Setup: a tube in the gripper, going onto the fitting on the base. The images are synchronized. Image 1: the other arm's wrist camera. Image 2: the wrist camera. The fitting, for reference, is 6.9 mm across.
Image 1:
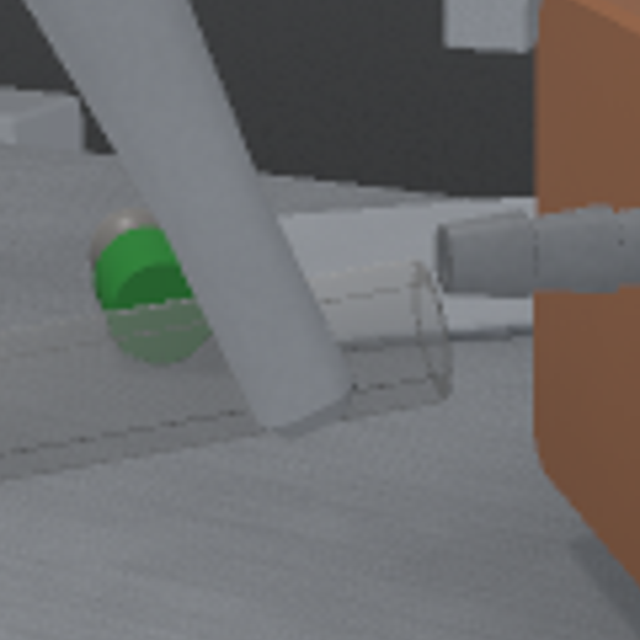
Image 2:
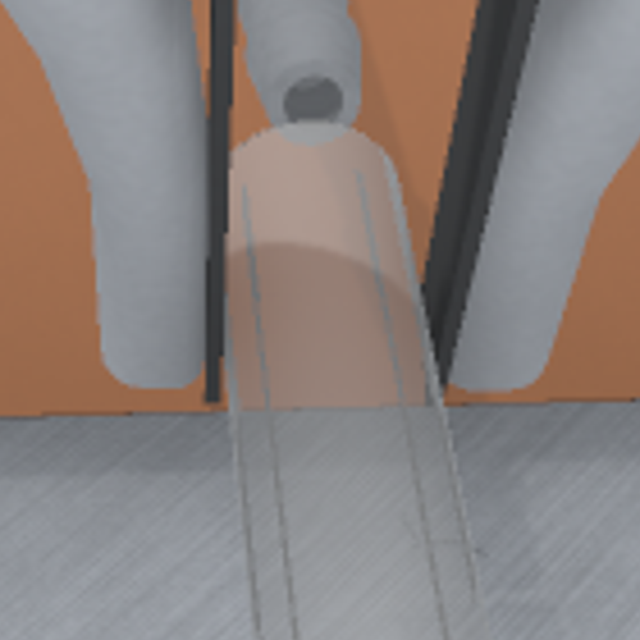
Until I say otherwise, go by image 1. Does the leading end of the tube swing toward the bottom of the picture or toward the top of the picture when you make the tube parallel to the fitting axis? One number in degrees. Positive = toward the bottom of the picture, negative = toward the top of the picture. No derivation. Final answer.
6

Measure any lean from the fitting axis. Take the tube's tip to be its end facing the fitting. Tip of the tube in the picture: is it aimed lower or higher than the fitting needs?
higher

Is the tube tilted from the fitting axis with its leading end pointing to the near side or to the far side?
Near side

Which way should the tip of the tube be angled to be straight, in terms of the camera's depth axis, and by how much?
Away from the camera, 2°

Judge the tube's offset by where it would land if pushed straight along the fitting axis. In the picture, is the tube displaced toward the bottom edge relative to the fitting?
Yes

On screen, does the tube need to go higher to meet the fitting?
Yes

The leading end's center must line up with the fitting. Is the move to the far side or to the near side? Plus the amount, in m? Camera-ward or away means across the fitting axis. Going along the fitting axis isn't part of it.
0.0021 m to the near side

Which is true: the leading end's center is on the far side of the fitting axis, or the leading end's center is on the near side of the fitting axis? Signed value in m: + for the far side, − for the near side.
0.0021
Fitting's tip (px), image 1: (443, 259)
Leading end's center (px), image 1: (432, 330)
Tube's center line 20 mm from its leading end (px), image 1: (175, 375)
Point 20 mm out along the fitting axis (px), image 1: (181, 275)
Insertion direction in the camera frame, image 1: [1.00, -0.06, 0.06]
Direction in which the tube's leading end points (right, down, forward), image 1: [0.98, -0.17, 0.04]
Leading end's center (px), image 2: (303, 197)
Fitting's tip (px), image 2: (313, 103)
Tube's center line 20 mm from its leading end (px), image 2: (339, 436)
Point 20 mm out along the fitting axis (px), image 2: (353, 300)
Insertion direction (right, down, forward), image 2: [-0.05, -0.67, 0.74]
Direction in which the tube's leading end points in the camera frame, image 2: [-0.06, -0.75, 0.66]
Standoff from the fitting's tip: 0.0008 m
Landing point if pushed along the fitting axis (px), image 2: (302, 191)
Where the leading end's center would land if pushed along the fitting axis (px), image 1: (441, 329)
